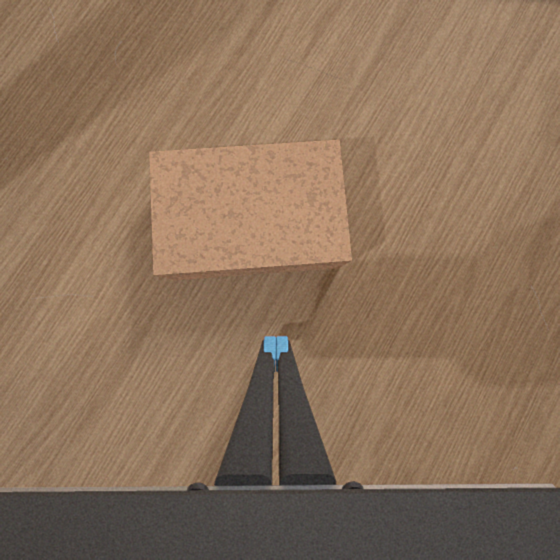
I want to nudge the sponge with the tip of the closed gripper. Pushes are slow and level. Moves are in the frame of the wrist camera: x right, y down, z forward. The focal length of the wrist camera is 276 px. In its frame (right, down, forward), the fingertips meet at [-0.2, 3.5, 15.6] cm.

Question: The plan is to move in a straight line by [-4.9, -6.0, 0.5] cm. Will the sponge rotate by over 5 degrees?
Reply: Yes.

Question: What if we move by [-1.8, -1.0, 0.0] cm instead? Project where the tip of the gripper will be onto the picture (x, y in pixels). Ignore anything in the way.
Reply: [244, 325]

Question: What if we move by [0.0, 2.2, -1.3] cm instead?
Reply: [275, 391]

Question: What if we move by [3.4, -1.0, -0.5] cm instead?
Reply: [339, 326]
